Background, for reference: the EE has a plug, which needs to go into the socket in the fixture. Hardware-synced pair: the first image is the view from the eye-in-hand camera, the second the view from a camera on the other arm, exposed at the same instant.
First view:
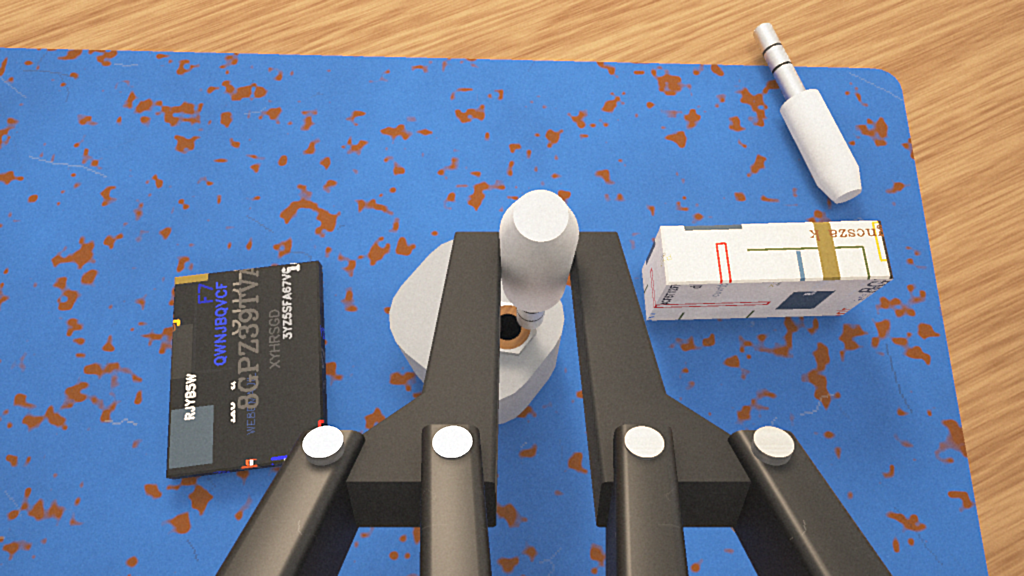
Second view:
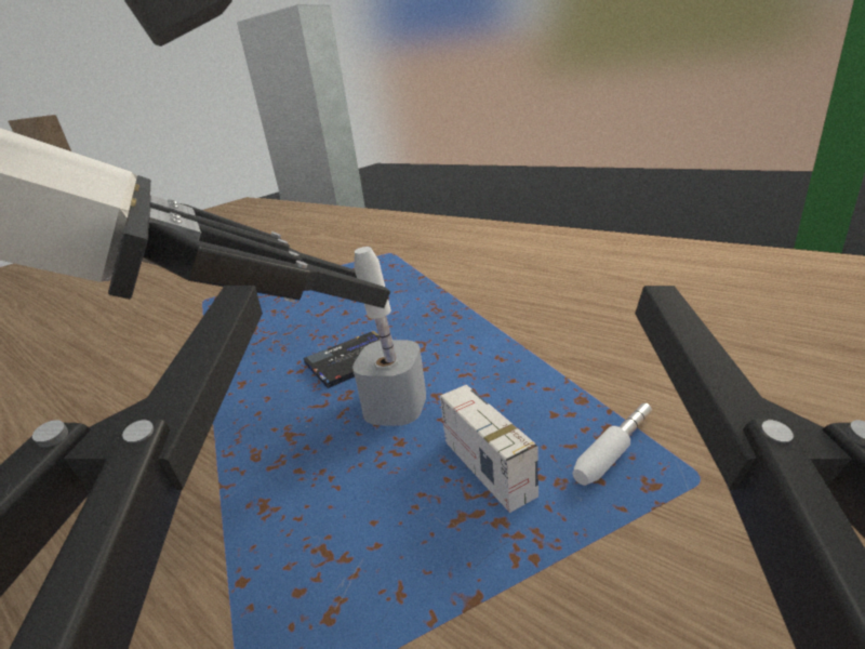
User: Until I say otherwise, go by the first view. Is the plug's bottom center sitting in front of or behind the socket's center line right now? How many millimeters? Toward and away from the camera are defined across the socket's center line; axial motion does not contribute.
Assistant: Behind, 1.5 mm
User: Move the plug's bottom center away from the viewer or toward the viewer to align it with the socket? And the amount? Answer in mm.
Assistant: Toward, 1.5 mm
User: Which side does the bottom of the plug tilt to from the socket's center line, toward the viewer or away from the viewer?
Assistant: Away
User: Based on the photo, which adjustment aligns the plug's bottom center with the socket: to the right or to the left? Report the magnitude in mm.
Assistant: Left, 5.3 mm
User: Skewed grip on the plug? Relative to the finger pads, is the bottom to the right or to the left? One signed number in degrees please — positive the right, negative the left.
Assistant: 0
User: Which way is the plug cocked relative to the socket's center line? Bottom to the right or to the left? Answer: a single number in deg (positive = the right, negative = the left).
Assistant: -1
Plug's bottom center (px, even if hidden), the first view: (530, 317)
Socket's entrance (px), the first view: (507, 327)
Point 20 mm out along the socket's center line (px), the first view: (505, 299)
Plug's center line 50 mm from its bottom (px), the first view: (537, 247)
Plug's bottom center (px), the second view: (391, 360)
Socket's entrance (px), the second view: (385, 361)
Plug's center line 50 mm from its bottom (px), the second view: (369, 277)
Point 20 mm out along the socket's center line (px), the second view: (380, 329)
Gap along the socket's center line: 2.7 mm
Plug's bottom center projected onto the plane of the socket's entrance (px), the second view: (392, 364)
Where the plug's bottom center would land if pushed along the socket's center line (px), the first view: (529, 320)
